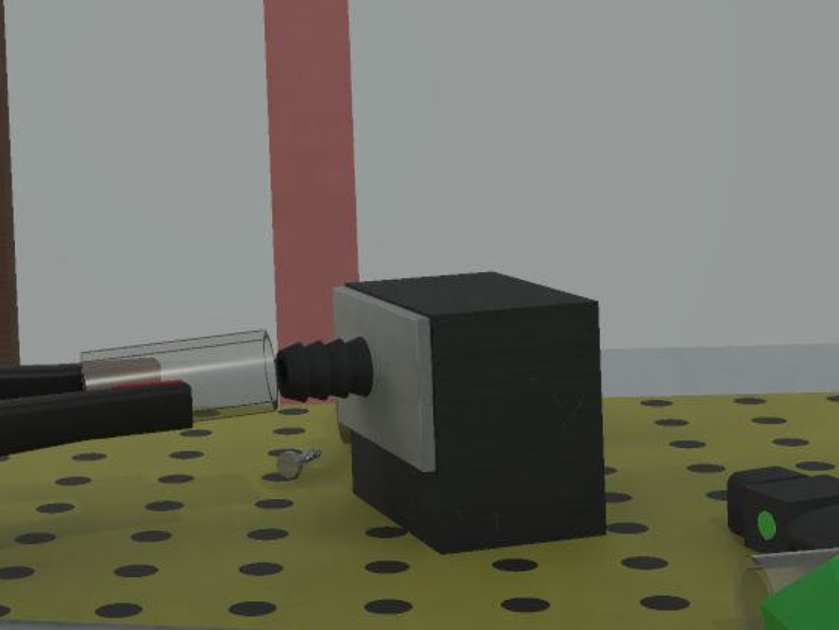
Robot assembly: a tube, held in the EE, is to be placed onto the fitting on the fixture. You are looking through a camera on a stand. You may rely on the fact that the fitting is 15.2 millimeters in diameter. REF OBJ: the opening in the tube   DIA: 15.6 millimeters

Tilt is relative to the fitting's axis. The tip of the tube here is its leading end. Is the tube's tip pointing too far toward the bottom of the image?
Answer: No
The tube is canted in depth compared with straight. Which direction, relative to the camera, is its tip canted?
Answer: Toward the camera
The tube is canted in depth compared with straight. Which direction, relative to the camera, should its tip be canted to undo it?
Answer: Away from the camera
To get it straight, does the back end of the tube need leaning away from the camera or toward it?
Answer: Toward the camera
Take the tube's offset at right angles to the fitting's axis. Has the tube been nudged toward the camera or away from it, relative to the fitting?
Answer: Toward it
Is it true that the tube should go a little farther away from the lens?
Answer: Yes
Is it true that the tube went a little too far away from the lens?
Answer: No
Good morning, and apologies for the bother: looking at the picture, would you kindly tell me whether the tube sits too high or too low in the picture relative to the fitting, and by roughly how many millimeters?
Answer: Too high, by 1.2 mm
